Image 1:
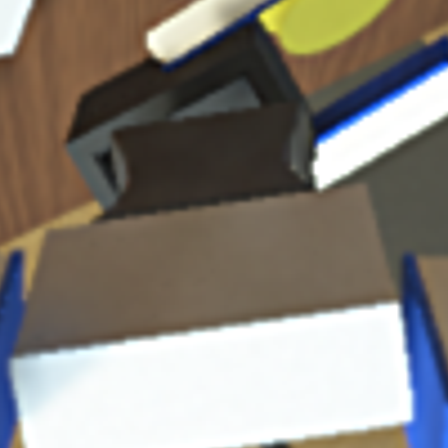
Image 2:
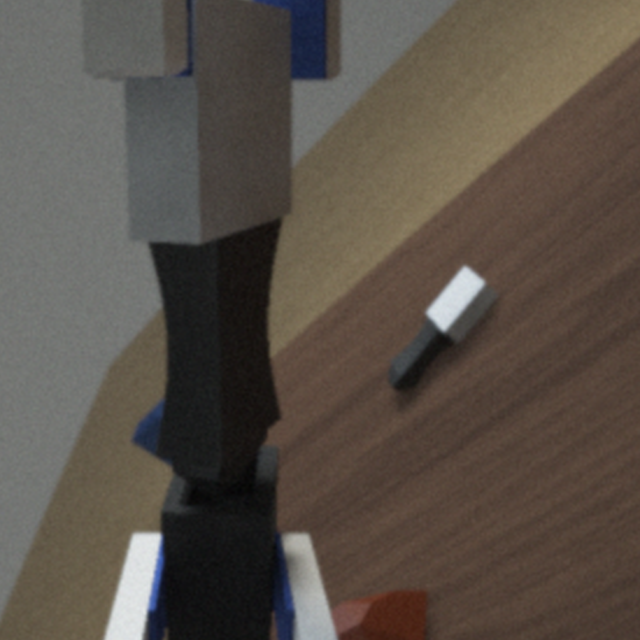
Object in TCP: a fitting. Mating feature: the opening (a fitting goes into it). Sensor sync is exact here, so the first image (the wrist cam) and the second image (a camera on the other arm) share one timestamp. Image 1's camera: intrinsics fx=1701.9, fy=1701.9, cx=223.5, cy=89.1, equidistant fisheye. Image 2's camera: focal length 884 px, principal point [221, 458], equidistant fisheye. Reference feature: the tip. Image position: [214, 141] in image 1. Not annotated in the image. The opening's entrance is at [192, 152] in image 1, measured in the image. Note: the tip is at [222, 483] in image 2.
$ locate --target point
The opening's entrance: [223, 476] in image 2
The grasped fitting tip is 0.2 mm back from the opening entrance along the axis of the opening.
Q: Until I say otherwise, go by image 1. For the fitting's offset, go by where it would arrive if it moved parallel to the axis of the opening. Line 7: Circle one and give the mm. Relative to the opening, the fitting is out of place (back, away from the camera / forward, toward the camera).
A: Forward, toward the camera, 2 mm

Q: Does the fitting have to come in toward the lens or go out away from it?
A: out

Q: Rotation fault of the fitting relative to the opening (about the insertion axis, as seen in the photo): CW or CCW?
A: CW

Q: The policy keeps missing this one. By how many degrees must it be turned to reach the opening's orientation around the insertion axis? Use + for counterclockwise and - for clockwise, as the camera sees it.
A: 20.2°

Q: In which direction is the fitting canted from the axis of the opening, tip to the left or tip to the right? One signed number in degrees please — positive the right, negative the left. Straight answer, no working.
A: 0.0

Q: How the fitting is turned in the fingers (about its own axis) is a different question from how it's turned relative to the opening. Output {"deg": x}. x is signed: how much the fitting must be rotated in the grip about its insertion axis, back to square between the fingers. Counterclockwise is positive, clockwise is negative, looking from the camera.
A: {"deg": -9.4}

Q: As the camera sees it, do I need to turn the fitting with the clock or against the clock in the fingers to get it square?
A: with
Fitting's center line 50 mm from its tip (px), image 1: [212, 305]
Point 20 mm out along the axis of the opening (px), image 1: [189, 208]
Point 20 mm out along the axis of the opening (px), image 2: [221, 347]
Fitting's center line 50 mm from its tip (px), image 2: [216, 134]
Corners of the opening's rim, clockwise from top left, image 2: [199, 451], [258, 452], [251, 505], [184, 503]
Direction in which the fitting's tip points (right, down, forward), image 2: [0.01, 0.92, 0.40]
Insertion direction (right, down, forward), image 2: [0.01, 0.92, 0.40]
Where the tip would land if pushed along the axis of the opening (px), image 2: [222, 484]
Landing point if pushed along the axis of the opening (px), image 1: [214, 140]
